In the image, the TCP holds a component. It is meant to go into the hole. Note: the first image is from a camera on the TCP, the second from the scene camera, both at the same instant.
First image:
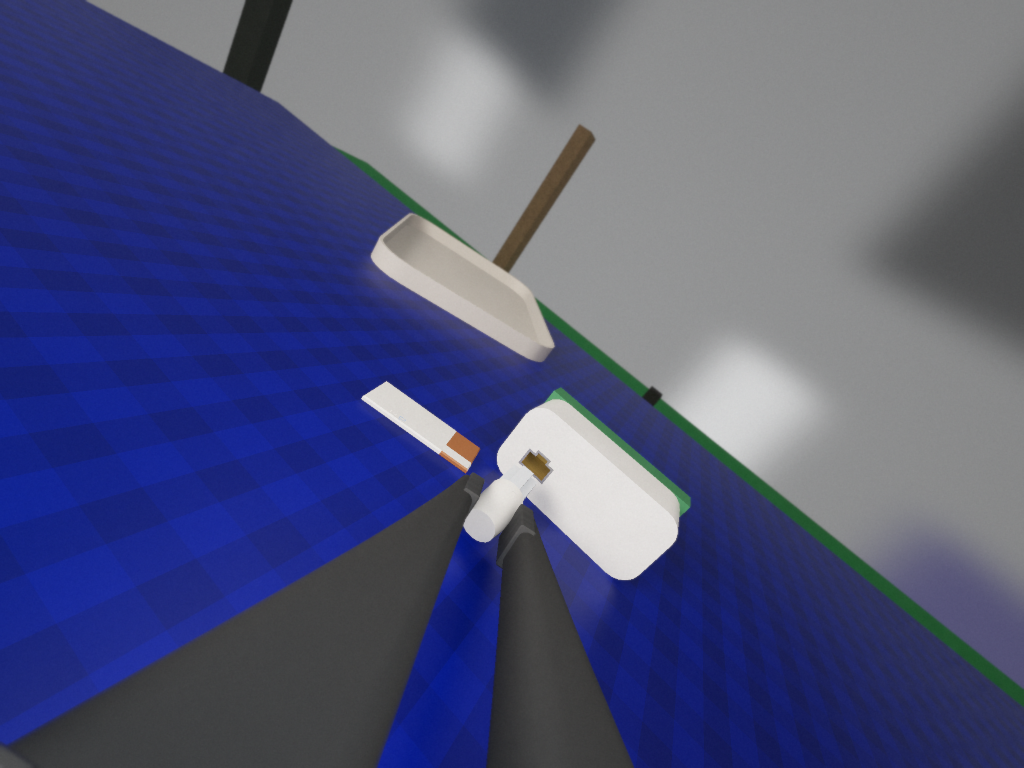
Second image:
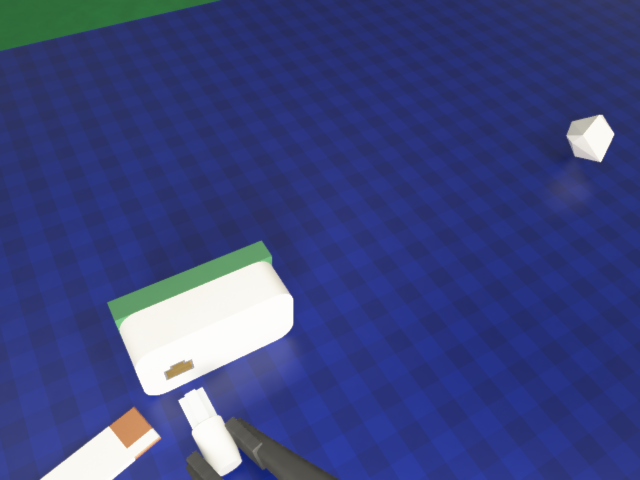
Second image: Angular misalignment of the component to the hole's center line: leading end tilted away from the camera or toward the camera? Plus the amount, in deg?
5 degrees toward
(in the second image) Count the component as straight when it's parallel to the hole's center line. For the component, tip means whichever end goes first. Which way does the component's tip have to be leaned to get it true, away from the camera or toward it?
Away
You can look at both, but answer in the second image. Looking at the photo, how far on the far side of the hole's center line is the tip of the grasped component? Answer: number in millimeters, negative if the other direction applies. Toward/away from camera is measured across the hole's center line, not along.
0.9
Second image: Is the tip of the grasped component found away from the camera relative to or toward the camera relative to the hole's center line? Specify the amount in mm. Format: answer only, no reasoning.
0.9 mm away
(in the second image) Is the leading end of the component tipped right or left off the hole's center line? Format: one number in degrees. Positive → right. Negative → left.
-2
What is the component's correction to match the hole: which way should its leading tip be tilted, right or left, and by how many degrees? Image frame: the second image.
Right, 2 degrees
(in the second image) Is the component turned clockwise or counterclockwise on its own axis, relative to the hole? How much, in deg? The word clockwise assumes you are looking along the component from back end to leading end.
3 degrees counterclockwise
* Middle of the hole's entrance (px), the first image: (535, 466)
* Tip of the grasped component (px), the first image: (522, 478)
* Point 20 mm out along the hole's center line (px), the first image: (518, 481)
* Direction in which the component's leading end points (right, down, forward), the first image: [0.41, -0.22, 0.88]
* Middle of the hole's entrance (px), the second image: (179, 369)
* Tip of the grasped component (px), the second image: (191, 396)
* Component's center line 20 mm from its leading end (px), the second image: (211, 434)
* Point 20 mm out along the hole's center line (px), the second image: (195, 405)
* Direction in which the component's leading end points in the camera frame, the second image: [-0.54, -0.70, 0.46]
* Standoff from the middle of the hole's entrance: 14.6 mm
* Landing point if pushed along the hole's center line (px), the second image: (179, 370)
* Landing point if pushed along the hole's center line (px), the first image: (534, 467)
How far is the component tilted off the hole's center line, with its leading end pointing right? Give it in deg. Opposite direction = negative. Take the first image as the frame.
1
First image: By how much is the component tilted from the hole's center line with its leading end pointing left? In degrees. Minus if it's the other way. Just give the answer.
-1
